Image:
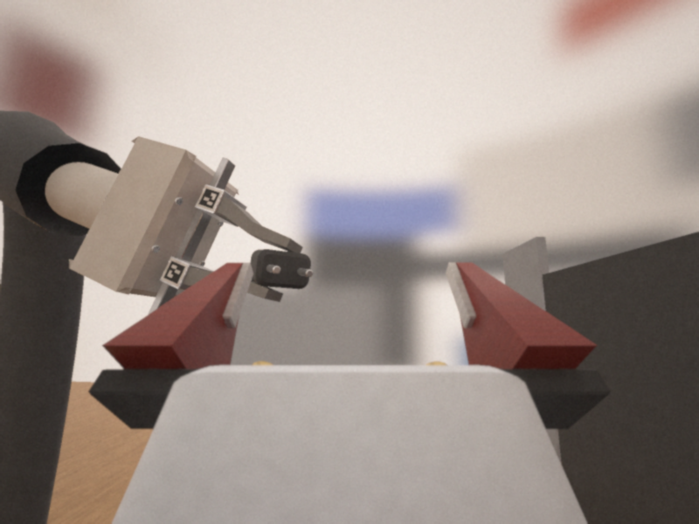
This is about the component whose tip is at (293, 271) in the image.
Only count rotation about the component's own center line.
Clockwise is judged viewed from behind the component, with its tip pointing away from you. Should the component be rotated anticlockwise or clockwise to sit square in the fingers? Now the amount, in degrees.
Anticlockwise, 16°
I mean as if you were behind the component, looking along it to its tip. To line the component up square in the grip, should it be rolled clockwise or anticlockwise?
Anticlockwise
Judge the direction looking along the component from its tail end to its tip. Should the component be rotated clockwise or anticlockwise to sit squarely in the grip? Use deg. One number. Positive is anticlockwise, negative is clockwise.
16
